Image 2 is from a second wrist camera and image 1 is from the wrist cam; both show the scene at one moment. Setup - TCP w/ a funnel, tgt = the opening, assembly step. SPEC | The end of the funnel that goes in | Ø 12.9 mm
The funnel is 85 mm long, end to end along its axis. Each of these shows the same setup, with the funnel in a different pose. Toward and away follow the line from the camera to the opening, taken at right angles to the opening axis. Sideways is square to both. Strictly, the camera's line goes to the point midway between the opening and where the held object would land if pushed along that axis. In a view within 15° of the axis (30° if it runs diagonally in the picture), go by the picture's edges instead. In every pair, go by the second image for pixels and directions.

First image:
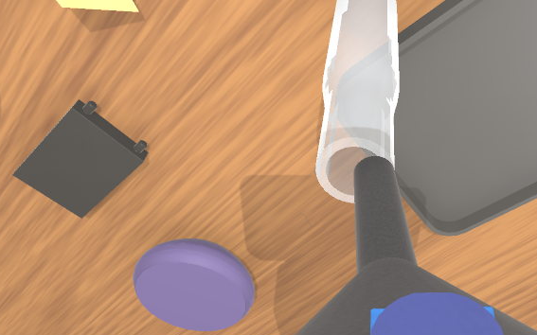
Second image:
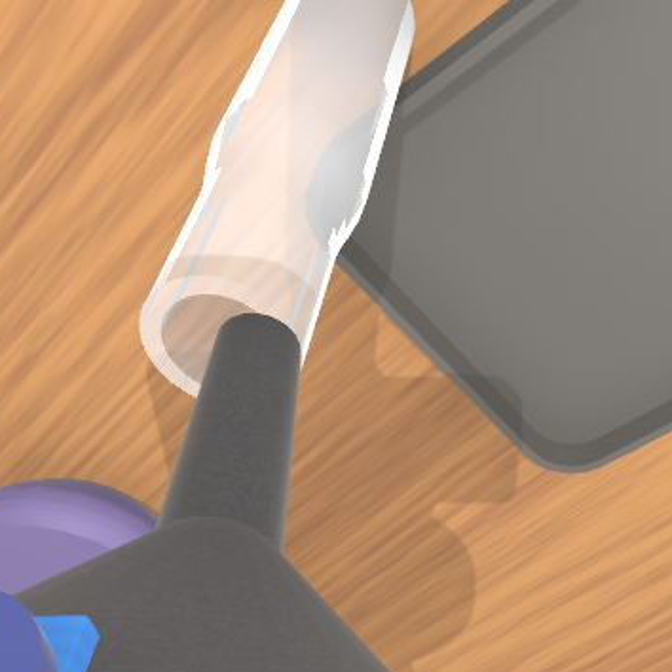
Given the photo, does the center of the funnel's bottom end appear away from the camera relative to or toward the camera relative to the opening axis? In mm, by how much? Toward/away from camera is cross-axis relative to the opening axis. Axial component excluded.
toward, 2.4 mm
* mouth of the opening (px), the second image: (222, 345)

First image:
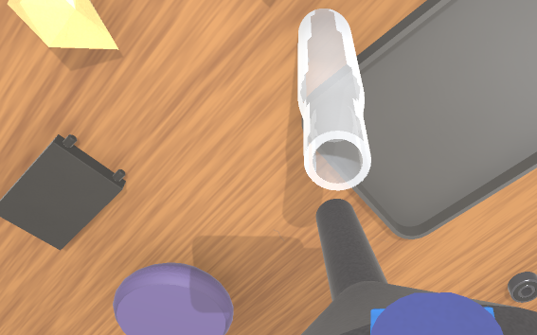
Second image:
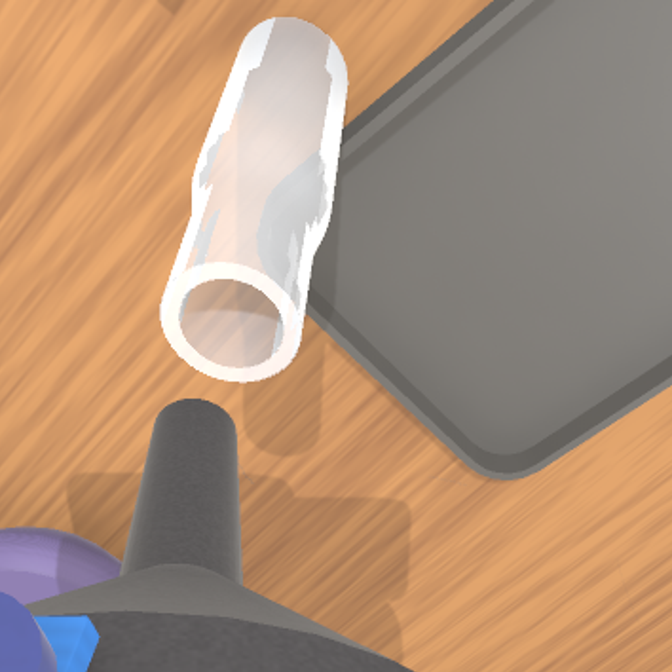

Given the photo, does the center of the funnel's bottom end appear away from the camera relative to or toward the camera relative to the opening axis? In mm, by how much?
away, 2.5 mm
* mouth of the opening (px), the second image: (231, 324)

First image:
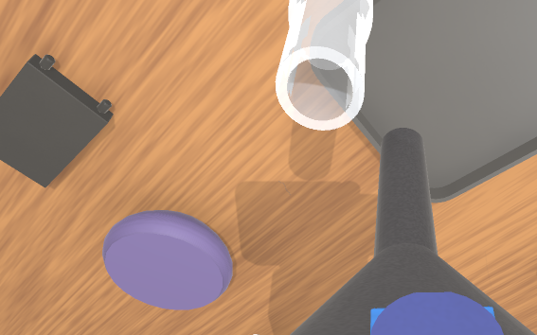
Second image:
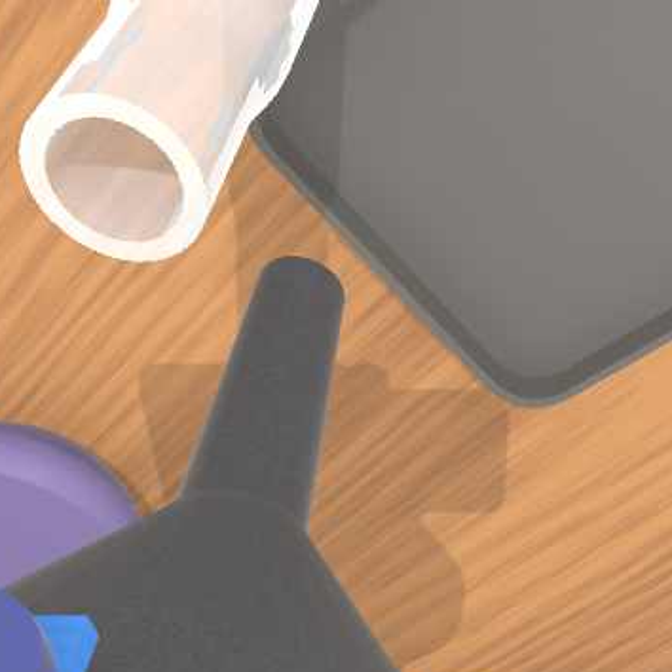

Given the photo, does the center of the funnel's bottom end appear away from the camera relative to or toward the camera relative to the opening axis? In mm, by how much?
away, 0.2 mm
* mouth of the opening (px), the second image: (115, 182)

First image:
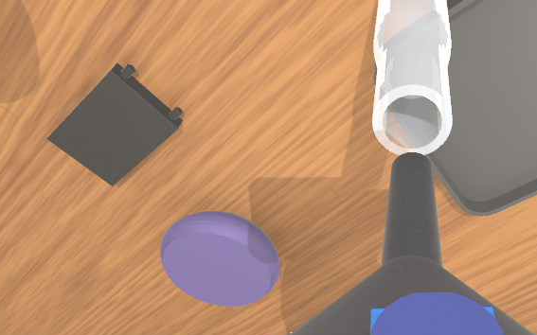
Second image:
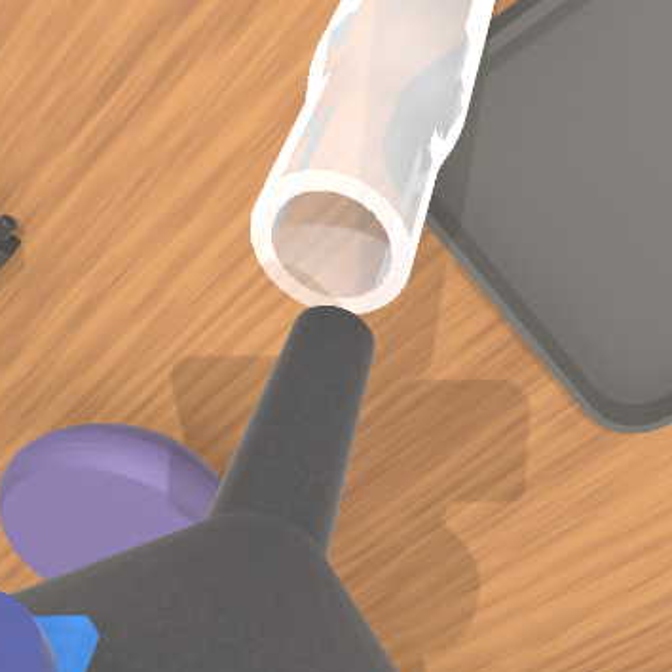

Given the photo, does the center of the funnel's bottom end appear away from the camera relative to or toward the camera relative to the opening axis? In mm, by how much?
away, 7.5 mm
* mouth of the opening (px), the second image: (331, 246)

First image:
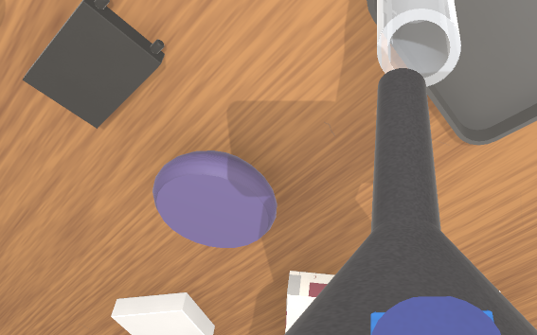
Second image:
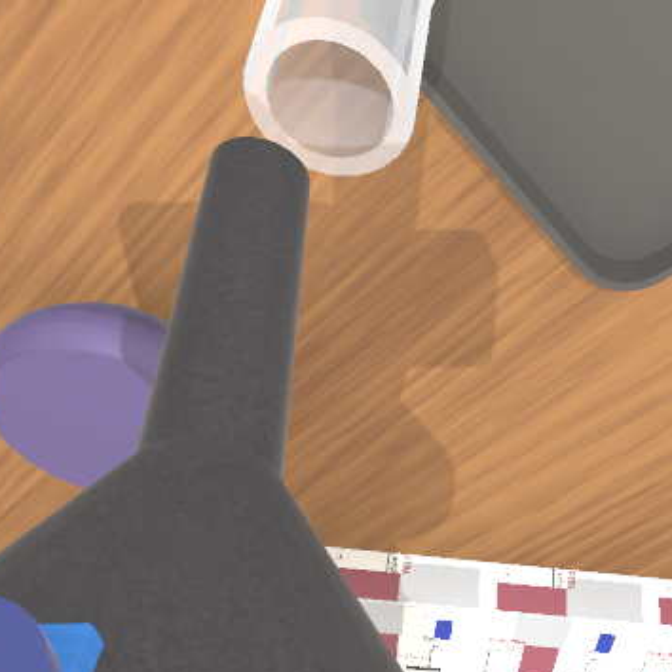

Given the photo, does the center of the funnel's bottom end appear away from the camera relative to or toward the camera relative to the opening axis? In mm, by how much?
toward, 0.3 mm
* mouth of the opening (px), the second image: (330, 101)
